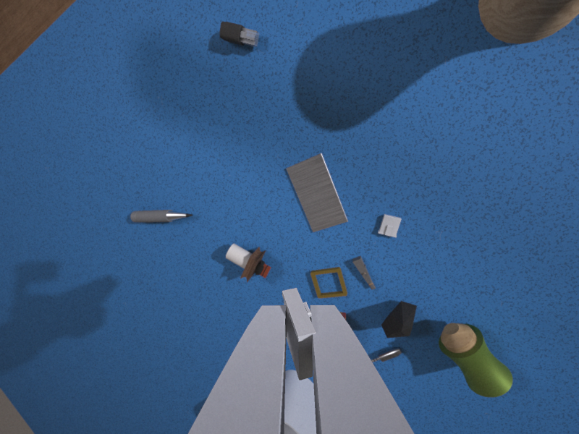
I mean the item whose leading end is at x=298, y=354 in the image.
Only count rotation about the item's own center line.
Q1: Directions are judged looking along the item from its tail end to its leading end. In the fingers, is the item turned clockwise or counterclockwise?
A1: counterclockwise

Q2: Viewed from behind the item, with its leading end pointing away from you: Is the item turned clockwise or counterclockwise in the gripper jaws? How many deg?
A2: counterclockwise, 16°
